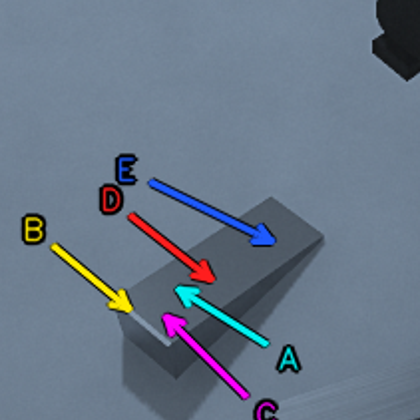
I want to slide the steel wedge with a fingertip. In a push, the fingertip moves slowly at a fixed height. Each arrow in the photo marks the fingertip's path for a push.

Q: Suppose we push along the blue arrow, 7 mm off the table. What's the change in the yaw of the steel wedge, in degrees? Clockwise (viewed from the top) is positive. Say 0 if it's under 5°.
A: 24
